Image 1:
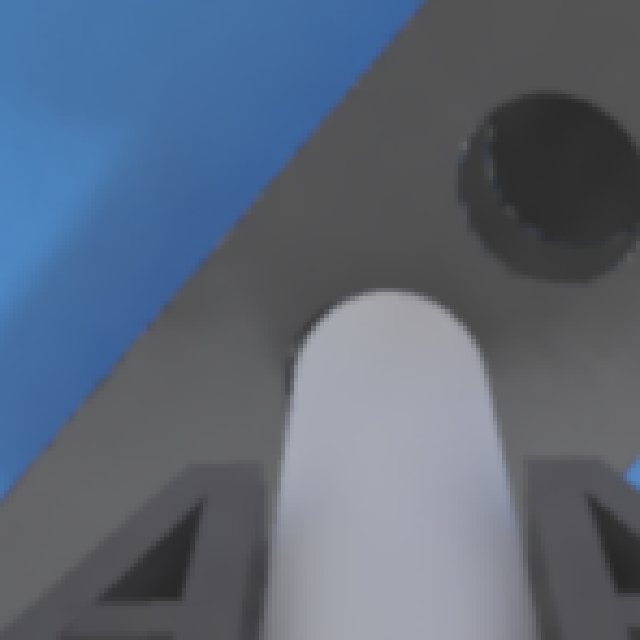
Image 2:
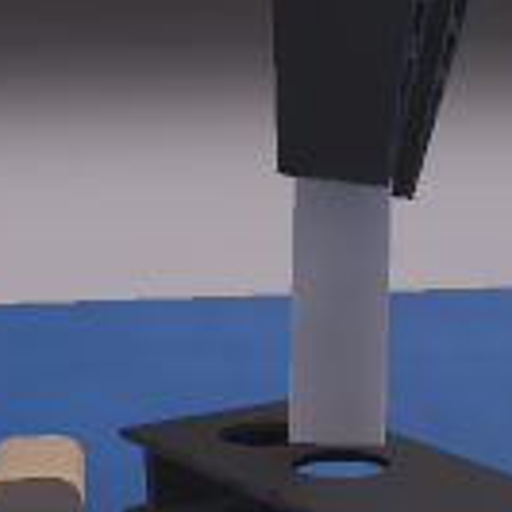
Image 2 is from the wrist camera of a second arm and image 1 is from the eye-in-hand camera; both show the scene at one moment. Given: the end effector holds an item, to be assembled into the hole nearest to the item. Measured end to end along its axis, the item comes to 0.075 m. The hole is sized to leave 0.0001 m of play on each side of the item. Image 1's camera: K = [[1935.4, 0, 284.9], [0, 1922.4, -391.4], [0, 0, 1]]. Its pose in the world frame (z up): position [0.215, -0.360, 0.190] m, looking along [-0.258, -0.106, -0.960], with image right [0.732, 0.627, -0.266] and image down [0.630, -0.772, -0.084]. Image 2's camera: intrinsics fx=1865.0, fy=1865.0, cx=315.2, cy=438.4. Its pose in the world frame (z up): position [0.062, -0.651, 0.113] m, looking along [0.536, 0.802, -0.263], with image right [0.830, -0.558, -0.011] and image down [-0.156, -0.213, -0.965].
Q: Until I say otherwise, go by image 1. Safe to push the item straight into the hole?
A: No. Tilt the item's rear end 13 degrees to the left, pivoting on its leading end. Shift the item 1.8 mm to the left and 1.1 mm toward the bottom of the picture. Then push it straight in.
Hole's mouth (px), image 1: (376, 391)
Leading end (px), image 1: (390, 390)
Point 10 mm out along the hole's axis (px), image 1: (347, 432)
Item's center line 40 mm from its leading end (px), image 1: (397, 588)
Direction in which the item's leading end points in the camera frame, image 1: [0.04, 0.11, 0.99]
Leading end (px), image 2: (336, 442)
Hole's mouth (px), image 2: (340, 463)
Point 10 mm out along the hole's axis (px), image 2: (340, 401)
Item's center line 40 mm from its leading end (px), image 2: (342, 185)
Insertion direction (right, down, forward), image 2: [0.01, 0.96, 0.26]
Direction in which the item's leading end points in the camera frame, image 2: [-0.02, 1.00, 0.04]
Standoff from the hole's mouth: 2.9 mm
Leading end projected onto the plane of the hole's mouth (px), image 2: (336, 460)
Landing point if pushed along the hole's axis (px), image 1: (398, 379)
